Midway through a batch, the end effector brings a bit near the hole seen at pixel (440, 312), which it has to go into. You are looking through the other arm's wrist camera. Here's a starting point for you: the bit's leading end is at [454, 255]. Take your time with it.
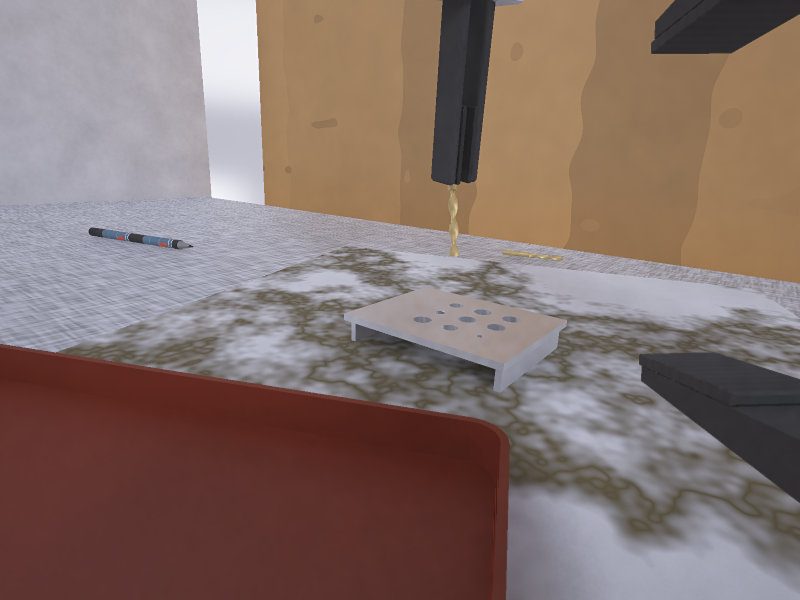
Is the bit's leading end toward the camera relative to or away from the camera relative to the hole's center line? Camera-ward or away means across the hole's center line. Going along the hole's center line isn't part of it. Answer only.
away

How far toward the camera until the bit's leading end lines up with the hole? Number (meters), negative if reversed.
+0.0028

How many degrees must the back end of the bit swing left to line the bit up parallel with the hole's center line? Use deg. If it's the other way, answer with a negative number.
-5

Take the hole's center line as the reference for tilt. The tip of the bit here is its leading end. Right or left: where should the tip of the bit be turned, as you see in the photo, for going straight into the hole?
left

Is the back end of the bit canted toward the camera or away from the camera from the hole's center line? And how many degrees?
toward, 2°

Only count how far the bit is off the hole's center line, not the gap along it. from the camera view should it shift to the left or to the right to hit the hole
to the left

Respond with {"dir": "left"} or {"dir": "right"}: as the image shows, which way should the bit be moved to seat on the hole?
{"dir": "left"}
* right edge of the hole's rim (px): [445, 312]
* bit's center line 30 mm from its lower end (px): [452, 196]
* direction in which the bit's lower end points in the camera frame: [0.06, 0.95, 0.32]
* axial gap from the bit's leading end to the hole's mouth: 0.0299 m
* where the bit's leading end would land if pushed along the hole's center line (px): [450, 311]
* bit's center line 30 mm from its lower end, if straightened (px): [458, 195]
